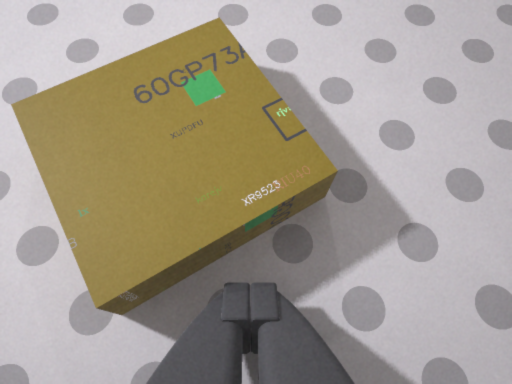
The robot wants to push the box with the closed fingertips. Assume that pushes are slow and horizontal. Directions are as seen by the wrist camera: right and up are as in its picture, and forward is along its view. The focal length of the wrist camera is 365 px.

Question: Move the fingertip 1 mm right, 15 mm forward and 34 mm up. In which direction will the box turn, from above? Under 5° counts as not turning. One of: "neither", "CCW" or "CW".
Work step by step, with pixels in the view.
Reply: The push goes from (250, 299) to (253, 205).
In the view, it goes mostly up.
The center of mass is at (175, 152). Projected to the push's height, it's at (177, 159).
The push's line passes right of the center of mass.
Pushing up, right of the center of mass, turns it counterclockwise.
Answer: CCW

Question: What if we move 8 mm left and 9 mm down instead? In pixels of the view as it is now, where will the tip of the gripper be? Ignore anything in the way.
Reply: (230, 323)

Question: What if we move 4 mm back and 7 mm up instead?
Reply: (250, 282)
